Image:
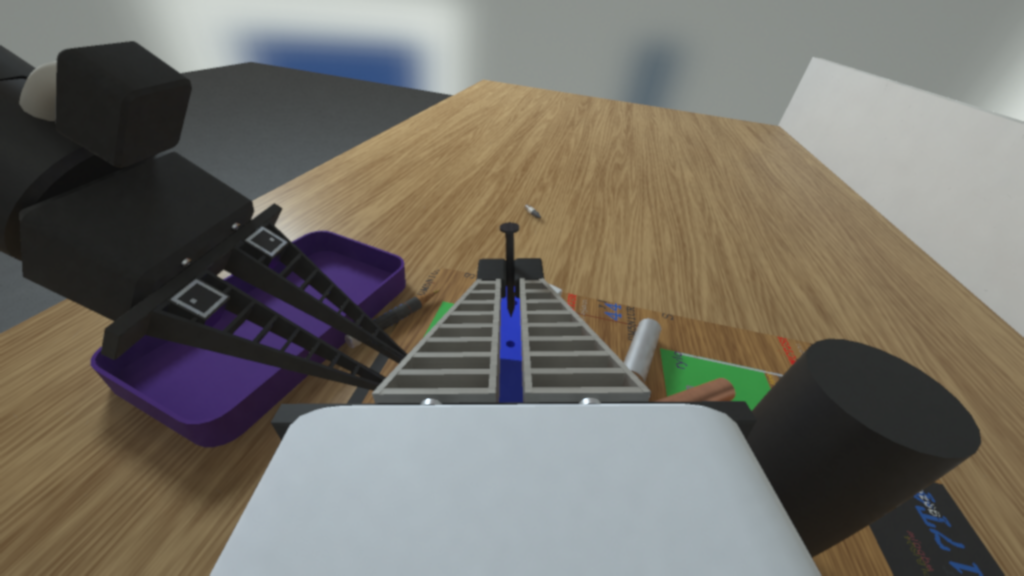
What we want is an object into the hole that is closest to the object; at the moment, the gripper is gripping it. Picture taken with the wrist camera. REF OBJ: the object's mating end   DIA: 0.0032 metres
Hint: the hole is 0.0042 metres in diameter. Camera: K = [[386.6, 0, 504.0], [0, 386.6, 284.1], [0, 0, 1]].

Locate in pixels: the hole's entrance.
(510, 344)
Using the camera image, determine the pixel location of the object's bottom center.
(511, 317)
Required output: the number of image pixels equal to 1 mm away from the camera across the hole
1.7
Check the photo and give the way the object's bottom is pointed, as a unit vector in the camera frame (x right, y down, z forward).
[0.02, 0.82, 0.57]
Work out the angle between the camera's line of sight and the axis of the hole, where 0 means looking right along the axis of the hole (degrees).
44
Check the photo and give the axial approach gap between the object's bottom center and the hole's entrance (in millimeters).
17.5
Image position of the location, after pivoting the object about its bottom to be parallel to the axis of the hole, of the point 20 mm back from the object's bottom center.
(516, 278)
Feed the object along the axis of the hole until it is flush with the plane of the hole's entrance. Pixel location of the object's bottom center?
(506, 346)
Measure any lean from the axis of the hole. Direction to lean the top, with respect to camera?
Toward the camera.
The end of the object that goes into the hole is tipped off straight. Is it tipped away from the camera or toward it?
toward
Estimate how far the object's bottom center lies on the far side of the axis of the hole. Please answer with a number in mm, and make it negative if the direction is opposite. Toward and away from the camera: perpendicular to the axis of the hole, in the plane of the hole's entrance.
-1.9
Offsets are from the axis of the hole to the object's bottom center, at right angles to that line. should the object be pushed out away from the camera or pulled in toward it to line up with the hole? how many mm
pushed out away from the camera, 1.9 mm
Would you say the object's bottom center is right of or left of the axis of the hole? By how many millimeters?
1.4 mm left
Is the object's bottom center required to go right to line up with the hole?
yes
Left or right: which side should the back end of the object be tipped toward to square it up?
Right
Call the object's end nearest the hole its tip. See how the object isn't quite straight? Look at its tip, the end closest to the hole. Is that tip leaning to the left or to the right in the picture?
Right
